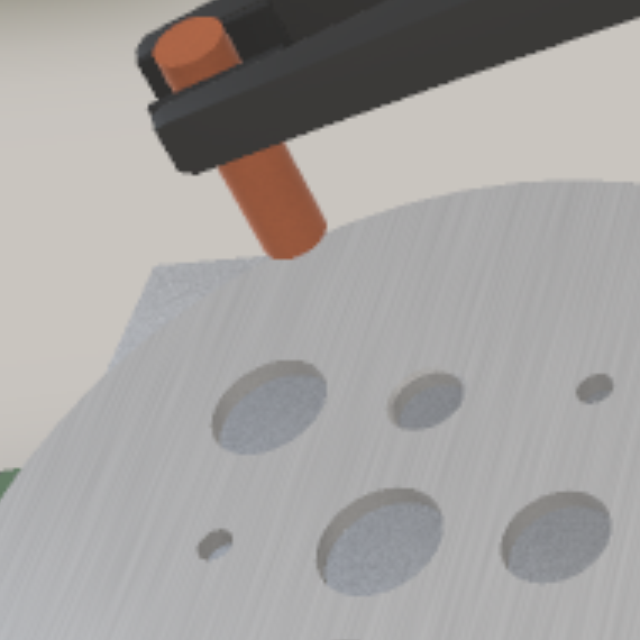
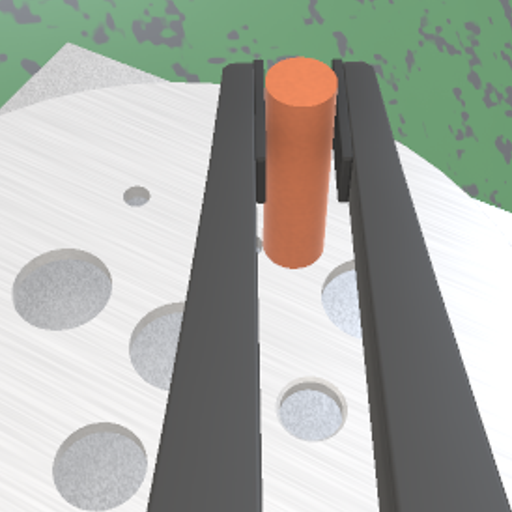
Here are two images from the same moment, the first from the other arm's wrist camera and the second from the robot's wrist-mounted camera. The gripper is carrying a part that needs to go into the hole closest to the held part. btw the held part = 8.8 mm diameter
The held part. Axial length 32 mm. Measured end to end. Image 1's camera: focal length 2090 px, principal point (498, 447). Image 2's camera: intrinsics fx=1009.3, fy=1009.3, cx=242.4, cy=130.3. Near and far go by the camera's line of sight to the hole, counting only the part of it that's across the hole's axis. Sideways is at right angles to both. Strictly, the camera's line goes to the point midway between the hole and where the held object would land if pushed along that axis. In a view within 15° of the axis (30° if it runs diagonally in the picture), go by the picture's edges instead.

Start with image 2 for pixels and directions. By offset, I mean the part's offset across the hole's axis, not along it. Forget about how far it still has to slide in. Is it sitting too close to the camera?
No

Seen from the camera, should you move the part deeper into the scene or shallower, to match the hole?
Shallower

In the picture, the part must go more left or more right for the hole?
More right

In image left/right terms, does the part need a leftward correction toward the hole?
No

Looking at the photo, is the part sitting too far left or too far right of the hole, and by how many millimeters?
Too far left, 5.4 mm
